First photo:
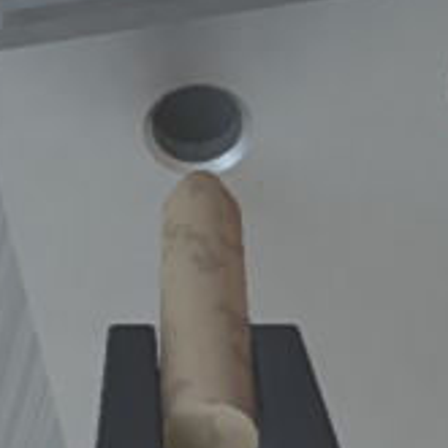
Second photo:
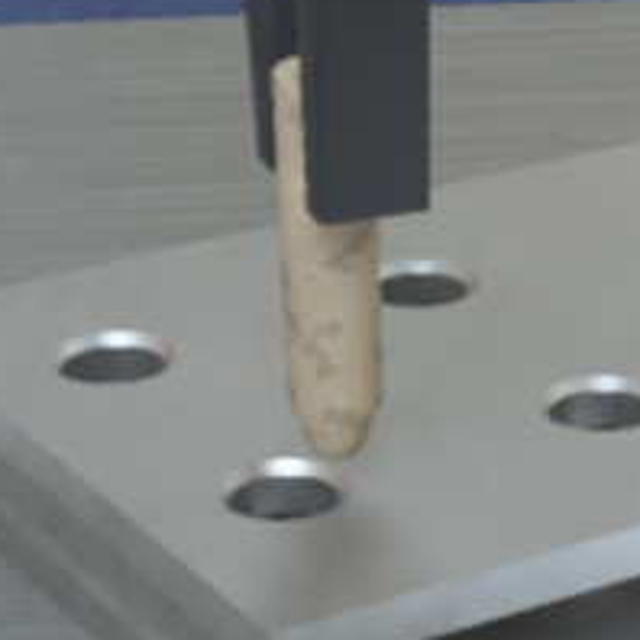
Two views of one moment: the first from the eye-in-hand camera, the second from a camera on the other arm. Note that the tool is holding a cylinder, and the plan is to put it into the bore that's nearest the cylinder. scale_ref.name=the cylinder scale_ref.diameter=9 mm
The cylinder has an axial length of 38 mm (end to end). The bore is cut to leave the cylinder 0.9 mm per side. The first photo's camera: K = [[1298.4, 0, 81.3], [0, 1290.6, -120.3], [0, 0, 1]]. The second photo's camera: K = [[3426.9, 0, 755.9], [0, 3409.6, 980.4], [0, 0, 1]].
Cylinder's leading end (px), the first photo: [200, 187]
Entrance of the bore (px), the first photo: [198, 130]
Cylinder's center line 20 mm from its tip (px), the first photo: [204, 304]
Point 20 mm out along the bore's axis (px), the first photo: [213, 240]
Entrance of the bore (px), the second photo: [283, 489]
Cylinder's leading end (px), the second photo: [337, 446]
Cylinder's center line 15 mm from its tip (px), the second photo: [332, 304]
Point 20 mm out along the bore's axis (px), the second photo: [271, 294]
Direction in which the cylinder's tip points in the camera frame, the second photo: [-0.04, 0.79, 0.61]
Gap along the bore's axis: 3.5 mm
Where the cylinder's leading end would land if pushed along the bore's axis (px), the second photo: [338, 479]
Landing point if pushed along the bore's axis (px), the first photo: [198, 169]
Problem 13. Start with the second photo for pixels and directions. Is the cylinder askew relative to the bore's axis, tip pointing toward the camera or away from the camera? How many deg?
Away, 3.6°
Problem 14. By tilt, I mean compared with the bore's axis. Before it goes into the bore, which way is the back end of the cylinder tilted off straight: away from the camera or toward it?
The back end is tilted 3.6° toward the camera.
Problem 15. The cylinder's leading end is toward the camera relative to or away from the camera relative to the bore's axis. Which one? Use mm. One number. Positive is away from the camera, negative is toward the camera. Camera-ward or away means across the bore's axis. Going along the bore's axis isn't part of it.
1.8
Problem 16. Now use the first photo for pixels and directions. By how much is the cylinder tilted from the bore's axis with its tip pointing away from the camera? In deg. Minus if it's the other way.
0.8
